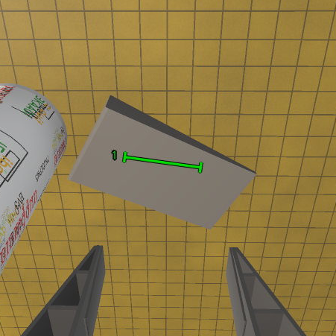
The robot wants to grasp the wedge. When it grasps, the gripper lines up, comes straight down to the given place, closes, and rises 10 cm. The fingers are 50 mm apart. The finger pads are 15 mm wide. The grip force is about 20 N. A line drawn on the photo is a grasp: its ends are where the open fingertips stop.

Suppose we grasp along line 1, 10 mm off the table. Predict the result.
A finger hits the wedge on the way in.
